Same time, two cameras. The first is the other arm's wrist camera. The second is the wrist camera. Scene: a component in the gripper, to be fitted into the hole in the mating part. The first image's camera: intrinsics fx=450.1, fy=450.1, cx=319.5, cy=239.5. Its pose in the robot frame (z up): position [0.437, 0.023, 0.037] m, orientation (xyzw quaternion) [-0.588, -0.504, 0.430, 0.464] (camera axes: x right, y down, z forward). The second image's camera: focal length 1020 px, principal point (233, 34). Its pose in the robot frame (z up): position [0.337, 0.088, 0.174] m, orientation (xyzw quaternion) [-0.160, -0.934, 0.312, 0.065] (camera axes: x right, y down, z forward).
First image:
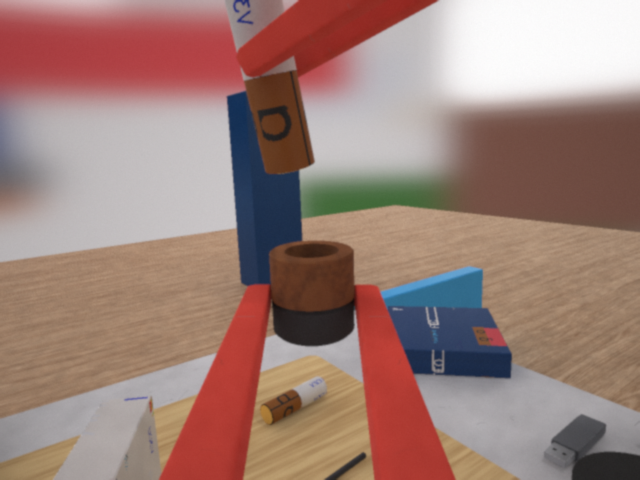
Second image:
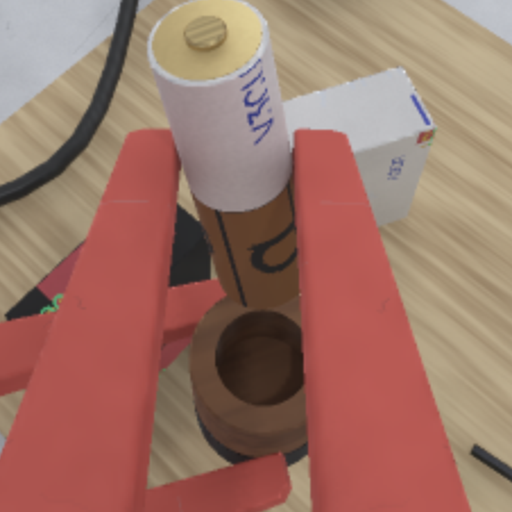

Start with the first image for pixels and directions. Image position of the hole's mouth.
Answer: (311, 250)
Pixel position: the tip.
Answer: (290, 167)
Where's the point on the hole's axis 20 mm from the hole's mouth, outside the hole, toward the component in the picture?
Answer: (309, 182)
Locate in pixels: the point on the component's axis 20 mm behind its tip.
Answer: (274, 95)
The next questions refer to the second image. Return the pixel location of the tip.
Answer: (264, 267)
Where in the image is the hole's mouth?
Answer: (263, 356)
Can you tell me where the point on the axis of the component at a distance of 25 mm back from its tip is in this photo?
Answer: (239, 167)
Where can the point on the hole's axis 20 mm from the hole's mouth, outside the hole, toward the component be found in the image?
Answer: (264, 311)
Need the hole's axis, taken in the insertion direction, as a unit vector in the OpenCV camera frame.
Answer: [0.01, 0.59, 0.81]
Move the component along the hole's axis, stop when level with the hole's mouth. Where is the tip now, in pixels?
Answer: (263, 325)
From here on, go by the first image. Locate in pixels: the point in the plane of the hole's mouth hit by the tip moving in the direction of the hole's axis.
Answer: (294, 249)
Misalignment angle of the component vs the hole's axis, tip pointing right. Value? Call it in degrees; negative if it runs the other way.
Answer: 10
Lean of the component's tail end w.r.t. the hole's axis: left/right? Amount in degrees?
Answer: 10 degrees left
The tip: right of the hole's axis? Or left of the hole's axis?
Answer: Left
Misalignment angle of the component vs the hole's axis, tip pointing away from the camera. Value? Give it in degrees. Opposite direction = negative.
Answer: 6
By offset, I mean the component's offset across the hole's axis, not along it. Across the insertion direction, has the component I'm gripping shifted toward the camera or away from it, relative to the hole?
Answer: It has shifted away from the camera.
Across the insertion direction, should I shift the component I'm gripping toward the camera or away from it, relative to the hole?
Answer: I should shift it toward the camera.
